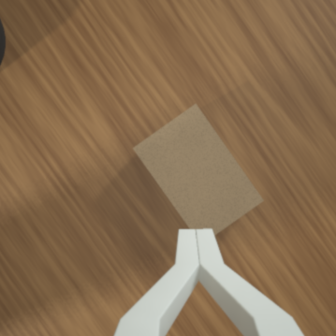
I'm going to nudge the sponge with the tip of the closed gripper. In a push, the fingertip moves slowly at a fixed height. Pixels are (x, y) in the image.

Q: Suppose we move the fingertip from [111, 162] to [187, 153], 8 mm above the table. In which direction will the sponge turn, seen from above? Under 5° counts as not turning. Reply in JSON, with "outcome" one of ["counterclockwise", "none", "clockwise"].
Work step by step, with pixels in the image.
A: In the image, it goes mostly right.
The center of mass is at [197, 174].
The push's line passes above the center of mass.
Pushing right, above the center of mass, turns it clockwise.
Answer: {"outcome": "clockwise"}
